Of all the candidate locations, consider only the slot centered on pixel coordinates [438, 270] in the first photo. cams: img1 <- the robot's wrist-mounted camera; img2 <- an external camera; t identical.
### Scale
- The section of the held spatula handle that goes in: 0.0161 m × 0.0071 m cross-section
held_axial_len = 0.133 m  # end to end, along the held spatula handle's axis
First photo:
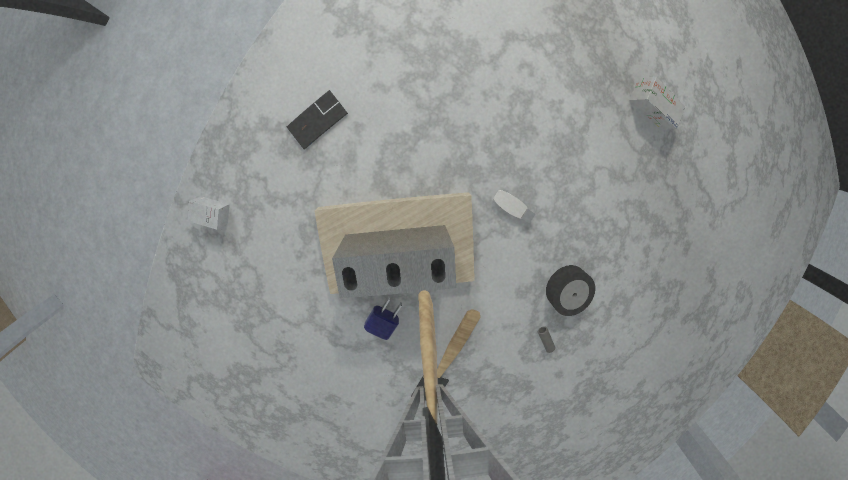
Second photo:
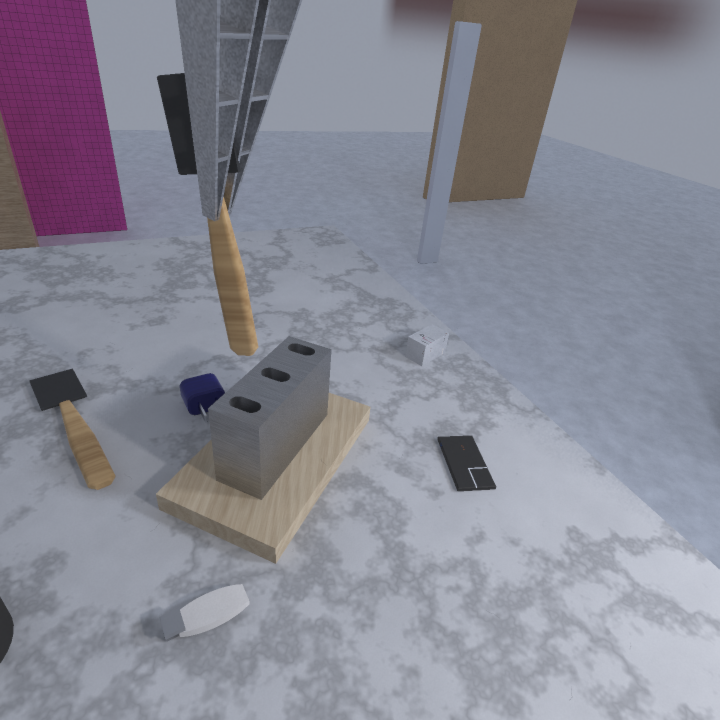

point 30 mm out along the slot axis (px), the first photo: [442, 289]
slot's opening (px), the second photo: [245, 404]
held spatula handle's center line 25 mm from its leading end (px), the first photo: [427, 322]
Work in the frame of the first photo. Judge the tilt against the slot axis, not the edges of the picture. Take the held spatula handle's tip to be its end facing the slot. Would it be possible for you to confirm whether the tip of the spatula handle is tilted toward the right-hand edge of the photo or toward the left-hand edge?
It is tilted toward the right-hand edge.
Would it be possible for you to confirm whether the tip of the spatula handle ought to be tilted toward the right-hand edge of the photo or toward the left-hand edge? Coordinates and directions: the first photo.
It ought to be tilted toward the left-hand edge.
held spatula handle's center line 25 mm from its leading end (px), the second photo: [236, 311]
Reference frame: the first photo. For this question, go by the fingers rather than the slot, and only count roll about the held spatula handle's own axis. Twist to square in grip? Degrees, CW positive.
+9.7°
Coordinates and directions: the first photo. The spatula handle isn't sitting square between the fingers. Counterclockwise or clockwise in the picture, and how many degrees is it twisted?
Counterclockwise, 9.7°
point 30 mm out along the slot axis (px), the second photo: [242, 359]
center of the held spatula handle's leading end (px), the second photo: [245, 353]
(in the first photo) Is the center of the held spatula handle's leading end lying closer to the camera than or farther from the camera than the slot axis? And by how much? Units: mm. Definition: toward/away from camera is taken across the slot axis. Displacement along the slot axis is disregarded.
4.9 mm farther
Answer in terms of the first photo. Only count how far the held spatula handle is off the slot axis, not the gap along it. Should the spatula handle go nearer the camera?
Yes
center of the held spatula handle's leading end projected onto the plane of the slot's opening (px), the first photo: [423, 279]
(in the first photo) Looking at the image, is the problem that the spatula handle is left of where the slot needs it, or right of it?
It's left of it.
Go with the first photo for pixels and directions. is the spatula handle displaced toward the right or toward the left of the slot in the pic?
toward the left
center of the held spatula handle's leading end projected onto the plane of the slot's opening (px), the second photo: [247, 390]
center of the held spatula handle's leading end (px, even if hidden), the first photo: [425, 296]
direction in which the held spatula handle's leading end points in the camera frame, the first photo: [-0.03, -0.48, 0.87]
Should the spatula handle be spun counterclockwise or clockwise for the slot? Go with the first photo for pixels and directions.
Clockwise
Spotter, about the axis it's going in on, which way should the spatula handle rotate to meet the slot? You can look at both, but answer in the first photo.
Clockwise
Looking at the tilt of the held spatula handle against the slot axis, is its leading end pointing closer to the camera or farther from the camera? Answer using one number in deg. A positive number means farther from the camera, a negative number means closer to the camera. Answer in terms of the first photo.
-10.3
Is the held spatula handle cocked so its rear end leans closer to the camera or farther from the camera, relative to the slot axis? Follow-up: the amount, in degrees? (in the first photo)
10.3 degrees farther
